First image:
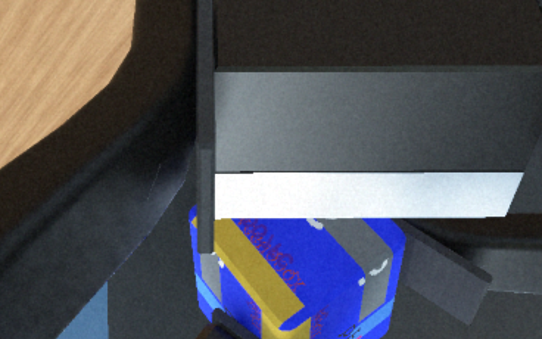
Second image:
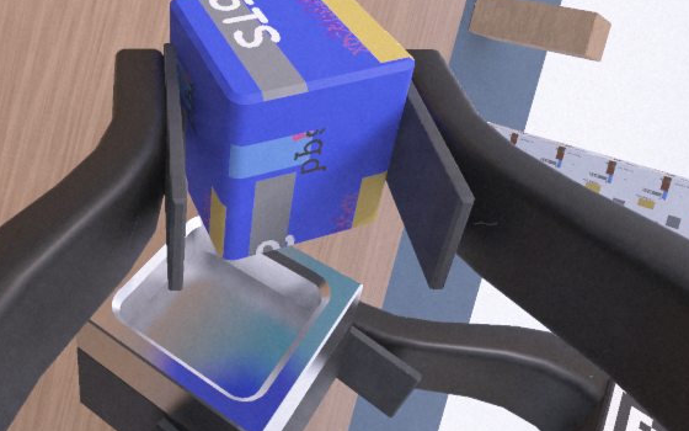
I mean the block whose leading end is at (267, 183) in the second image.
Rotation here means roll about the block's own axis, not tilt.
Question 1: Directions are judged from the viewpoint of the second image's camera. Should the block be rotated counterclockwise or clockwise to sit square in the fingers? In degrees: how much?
17° clockwise
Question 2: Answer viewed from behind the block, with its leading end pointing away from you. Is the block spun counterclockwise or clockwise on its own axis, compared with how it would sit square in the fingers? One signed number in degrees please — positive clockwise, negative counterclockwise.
-17
